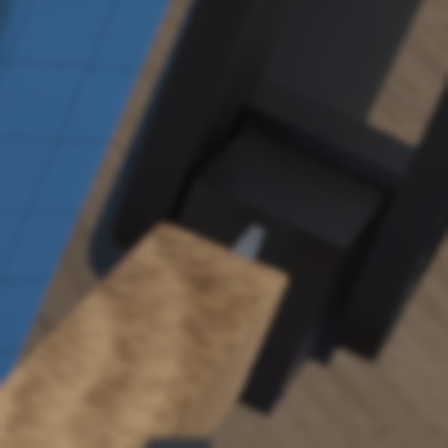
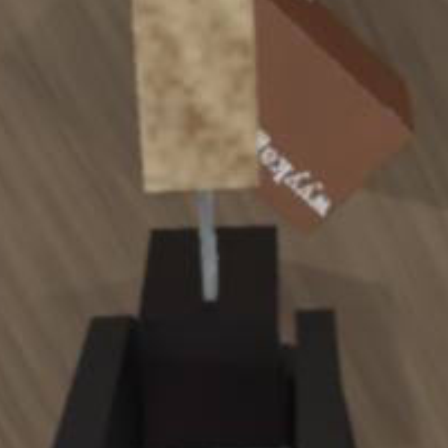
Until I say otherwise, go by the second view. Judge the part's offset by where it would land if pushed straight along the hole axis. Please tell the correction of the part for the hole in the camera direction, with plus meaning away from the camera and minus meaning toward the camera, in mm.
+5 mm
